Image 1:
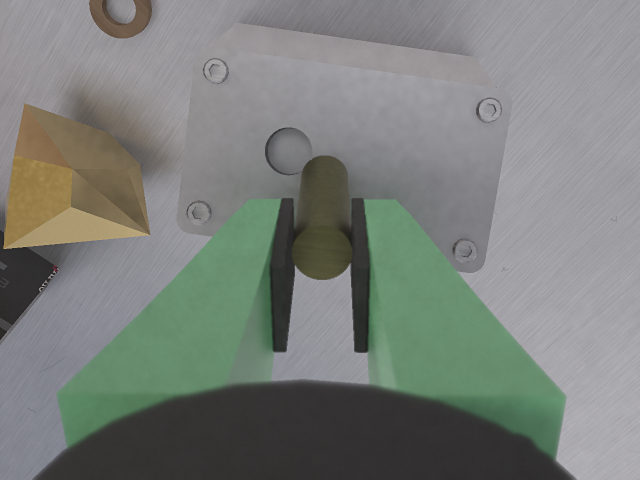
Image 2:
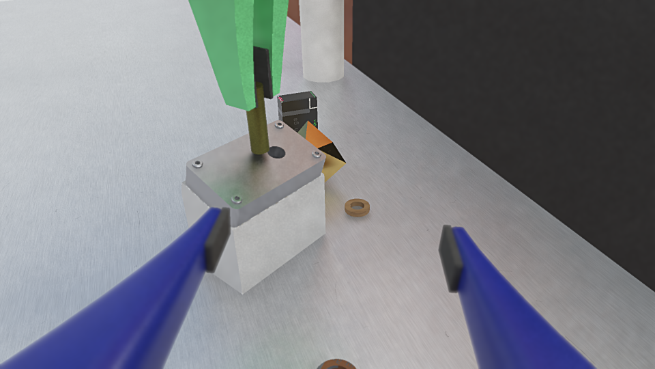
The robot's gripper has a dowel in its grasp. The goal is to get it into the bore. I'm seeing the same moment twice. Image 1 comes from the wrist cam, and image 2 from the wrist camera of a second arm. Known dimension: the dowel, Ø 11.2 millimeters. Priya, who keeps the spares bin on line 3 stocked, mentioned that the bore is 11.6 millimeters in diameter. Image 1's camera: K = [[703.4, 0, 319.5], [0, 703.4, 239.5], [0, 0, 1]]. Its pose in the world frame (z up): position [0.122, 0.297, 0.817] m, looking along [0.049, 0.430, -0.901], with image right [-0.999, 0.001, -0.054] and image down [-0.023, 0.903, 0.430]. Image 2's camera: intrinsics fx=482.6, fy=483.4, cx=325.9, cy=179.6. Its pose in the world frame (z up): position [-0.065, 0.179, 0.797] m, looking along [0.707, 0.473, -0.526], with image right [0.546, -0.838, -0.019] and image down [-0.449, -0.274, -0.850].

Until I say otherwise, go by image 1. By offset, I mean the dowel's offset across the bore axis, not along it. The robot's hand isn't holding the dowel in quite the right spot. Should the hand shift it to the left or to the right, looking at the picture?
It should shift it to the left.
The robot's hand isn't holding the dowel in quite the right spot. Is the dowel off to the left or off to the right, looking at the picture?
It's off to the right.
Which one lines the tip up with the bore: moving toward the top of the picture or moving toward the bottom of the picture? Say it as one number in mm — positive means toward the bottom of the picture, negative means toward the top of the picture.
-6.2
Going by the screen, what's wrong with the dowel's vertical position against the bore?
It's low
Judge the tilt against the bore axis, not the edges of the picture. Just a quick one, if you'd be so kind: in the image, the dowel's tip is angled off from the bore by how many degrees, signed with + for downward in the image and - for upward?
-17°
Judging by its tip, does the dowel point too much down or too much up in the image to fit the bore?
up
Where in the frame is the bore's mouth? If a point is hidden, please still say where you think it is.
[288, 151]
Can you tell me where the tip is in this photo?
[324, 177]
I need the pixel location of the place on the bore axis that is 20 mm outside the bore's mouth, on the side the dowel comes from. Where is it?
[283, 151]
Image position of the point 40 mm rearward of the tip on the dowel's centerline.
[322, 249]
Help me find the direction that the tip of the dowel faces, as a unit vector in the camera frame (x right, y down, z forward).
[0.02, -0.42, 0.91]
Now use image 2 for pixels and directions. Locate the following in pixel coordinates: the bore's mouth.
[276, 152]
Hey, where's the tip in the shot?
[260, 149]
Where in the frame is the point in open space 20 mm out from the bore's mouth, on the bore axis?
[281, 127]
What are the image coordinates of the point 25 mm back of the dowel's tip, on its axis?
[255, 112]
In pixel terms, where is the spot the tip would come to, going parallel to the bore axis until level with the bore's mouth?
[259, 153]
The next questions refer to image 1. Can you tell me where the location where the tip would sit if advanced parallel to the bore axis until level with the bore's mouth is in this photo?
[324, 177]
